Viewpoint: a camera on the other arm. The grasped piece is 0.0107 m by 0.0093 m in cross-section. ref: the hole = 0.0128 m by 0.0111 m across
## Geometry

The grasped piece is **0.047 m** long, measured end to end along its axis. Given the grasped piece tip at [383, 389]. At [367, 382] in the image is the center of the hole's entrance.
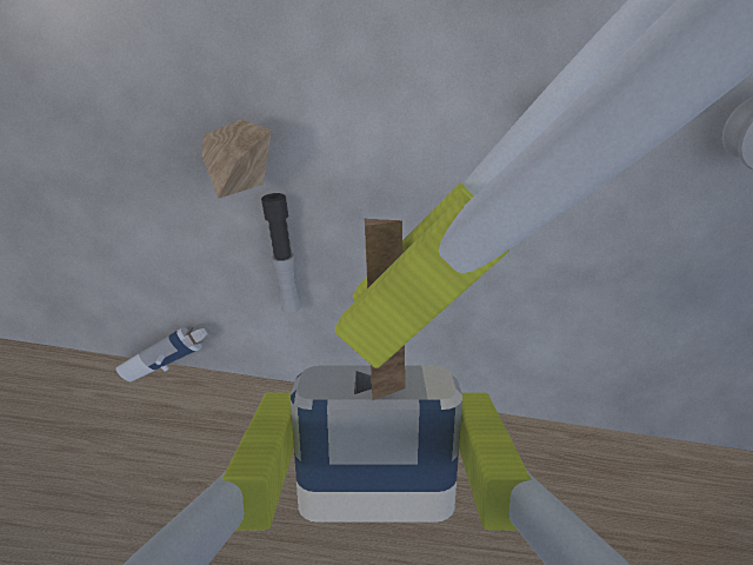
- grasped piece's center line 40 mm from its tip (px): [378, 247]
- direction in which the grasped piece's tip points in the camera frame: [0.04, 0.95, 0.30]
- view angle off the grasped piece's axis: 59°
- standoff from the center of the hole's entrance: 1 mm
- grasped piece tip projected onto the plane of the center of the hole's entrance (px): [383, 393]

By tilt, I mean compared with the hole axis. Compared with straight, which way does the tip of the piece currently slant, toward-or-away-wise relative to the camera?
Toward the camera

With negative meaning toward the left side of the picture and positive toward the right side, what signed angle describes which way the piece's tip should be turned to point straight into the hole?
-2°

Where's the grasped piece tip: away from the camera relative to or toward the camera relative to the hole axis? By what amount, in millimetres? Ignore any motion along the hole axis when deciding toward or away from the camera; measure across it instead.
toward, 6 mm
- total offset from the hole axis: 7 mm
